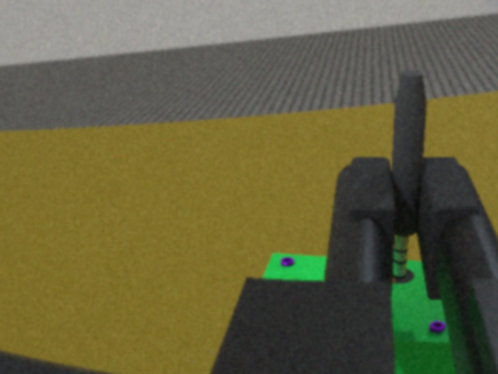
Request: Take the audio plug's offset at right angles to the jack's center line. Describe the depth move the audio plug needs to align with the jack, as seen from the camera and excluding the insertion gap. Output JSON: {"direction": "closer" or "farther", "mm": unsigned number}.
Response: {"direction": "farther", "mm": 9.5}
